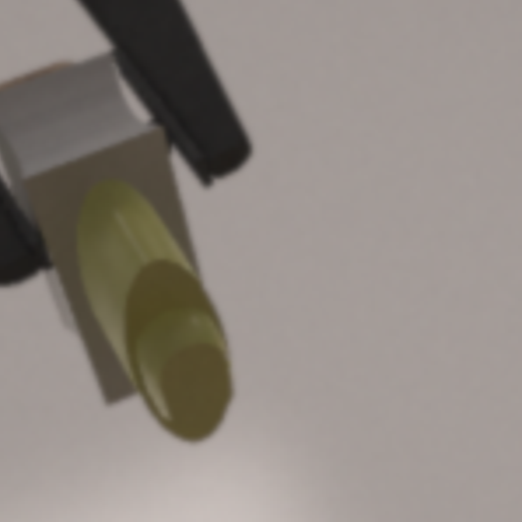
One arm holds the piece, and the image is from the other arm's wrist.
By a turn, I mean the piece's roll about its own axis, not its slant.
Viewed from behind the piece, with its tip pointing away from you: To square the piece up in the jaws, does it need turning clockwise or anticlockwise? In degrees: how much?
6° clockwise
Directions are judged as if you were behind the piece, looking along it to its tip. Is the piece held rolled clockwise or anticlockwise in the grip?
anticlockwise
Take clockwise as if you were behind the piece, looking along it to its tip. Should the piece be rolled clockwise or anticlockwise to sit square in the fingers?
clockwise
